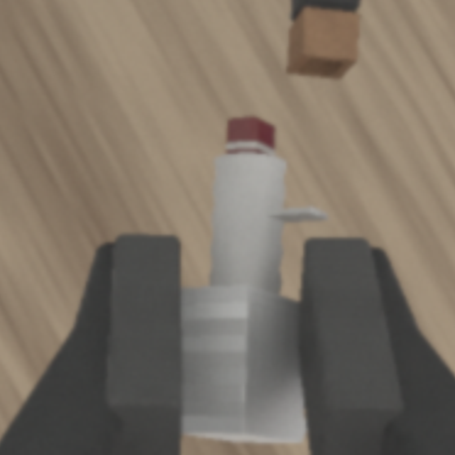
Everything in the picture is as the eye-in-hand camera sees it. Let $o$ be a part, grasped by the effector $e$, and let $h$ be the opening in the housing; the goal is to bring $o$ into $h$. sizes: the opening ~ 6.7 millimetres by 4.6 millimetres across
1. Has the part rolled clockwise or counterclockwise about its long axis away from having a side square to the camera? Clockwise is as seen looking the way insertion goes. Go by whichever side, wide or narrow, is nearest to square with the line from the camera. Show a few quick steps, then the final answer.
Across its tip, its midline runs from (236, 124) to (267, 121)
Square to the camera, that would run from (234, 122) to (269, 123)
So it's rolled about 28° counterclockwise
Answer: counterclockwise
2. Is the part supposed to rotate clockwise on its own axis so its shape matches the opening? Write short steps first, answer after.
Across its tip, its midline runs from (236, 124) to (267, 121)
Matched to the opening, that would run from (234, 121) to (268, 124)
So it's rolled about 39° counterclockwise
Answer: yes
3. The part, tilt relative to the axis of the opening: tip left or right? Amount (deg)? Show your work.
Tip at (251, 123)
30 mm back along its center line: (242, 362)
If it were straight, that would be at (234, 362)
The difference has a component of 7.7 px right
At about 8.23 px/mm, that's 7.7 / 8.23 = 0.9 mm
Its tail end leans asin(0.9 / 30) = 2° that way, so its tip points left
Answer: 2° left
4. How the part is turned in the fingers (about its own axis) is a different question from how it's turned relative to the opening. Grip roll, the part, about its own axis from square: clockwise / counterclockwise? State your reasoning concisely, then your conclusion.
Across its tip, its midline runs from (236, 124) to (267, 121)
Square in the fingers, that would run from (234, 122) to (269, 123)
So it's rolled about 31° counterclockwise
Answer: counterclockwise
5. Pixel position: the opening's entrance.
(321, 67)
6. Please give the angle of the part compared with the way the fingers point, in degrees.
49
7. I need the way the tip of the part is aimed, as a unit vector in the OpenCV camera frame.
[0.05, -0.99, 0.15]
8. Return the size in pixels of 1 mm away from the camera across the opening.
2.3
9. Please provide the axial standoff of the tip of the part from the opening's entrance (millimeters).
8.3
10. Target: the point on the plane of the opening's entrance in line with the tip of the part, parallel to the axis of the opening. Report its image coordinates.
(256, 58)
